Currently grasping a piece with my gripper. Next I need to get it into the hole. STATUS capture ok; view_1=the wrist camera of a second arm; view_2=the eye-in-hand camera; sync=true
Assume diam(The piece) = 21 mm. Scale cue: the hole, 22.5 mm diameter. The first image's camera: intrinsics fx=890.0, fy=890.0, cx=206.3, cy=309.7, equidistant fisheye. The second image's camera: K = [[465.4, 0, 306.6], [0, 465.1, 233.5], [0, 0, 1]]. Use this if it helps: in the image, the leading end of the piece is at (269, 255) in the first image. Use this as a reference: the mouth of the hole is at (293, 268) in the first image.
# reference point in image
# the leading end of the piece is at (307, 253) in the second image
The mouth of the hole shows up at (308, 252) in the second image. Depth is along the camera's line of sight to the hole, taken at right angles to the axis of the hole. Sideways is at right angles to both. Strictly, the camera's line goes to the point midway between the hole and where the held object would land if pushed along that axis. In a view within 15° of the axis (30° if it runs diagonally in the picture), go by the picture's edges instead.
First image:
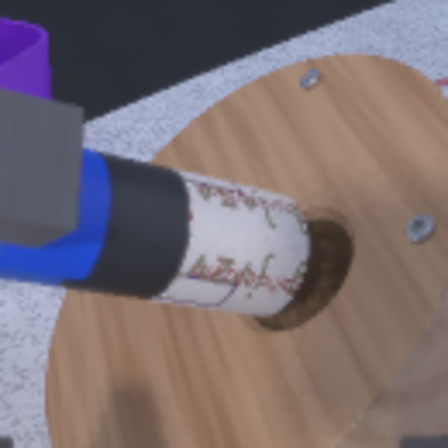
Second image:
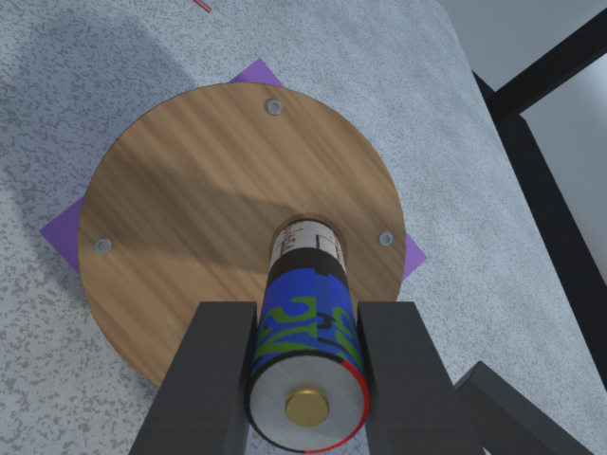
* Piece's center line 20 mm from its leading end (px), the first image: (170, 236)
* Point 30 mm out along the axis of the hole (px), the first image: (177, 169)
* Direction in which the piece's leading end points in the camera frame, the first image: [0.82, 0.12, 0.56]
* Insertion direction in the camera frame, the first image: [0.65, 0.48, 0.59]
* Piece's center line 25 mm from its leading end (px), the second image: (307, 288)
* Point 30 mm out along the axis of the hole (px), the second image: (329, 252)
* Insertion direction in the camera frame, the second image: [-0.17, 0.04, 0.98]
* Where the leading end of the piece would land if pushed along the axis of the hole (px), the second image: (304, 253)
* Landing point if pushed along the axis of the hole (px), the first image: (287, 270)
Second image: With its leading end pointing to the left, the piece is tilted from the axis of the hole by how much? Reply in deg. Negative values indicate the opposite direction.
-9
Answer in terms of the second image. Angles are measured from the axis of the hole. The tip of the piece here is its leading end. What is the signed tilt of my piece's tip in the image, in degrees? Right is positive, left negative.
9°
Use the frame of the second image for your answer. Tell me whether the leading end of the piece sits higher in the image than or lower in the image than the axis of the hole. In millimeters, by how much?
0.1 mm lower
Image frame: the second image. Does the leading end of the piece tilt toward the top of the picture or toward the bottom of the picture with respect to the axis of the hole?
Up
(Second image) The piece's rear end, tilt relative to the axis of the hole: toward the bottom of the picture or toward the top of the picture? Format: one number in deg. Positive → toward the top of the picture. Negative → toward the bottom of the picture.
-21
